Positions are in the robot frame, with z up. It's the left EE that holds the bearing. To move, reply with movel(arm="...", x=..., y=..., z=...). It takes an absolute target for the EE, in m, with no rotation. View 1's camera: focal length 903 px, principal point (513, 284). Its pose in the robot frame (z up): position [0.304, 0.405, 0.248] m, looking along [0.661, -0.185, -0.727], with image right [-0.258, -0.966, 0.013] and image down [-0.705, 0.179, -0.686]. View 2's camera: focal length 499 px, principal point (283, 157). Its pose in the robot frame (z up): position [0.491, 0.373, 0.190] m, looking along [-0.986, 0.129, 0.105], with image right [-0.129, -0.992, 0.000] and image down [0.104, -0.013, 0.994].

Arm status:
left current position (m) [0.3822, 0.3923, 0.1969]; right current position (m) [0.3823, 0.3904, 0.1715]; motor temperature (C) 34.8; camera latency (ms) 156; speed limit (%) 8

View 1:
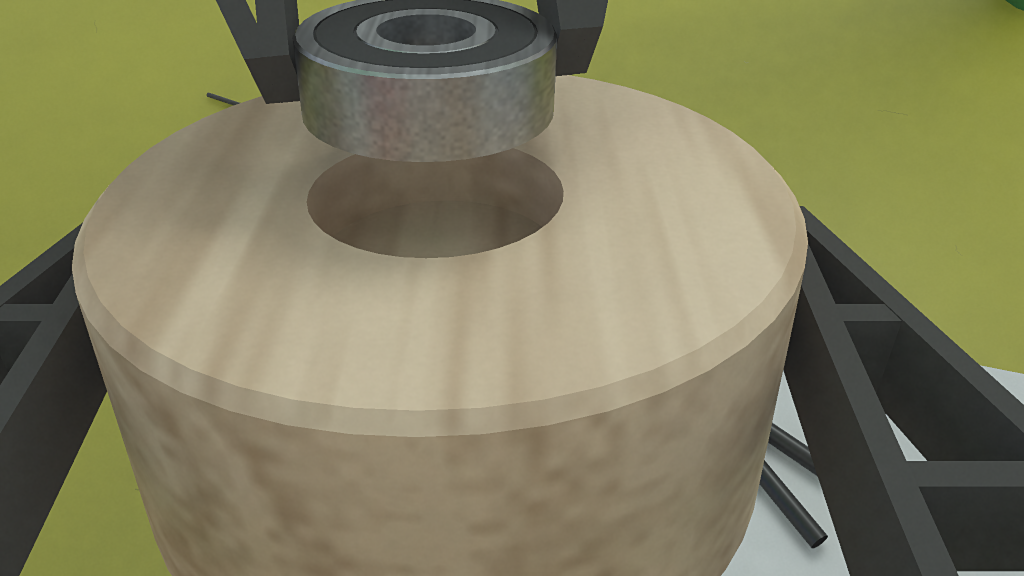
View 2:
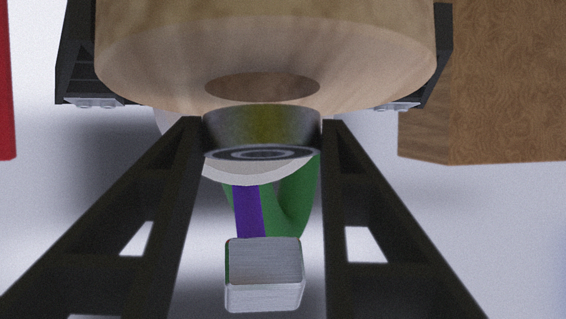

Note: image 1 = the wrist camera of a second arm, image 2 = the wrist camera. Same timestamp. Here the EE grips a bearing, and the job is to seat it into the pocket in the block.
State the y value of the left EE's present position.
0.3923
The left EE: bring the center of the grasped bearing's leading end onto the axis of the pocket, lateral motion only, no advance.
movel(arm="left", x=0.3781, y=0.3927, z=0.1979)
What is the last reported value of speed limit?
8%
